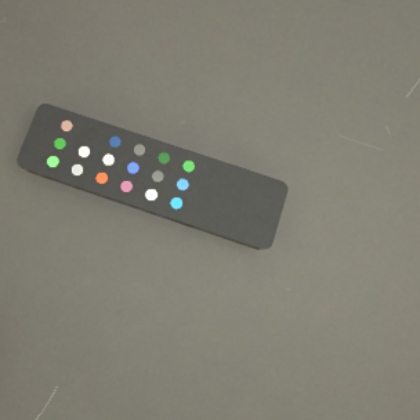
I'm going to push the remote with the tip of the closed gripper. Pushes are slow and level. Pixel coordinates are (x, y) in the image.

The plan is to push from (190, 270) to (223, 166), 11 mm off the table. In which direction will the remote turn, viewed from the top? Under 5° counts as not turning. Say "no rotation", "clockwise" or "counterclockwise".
counterclockwise
